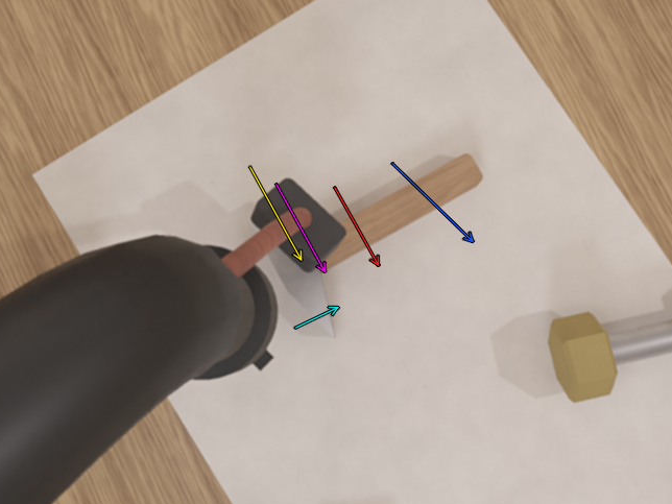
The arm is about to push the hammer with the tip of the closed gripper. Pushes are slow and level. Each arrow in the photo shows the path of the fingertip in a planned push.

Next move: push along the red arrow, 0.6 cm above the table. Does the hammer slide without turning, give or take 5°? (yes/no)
no
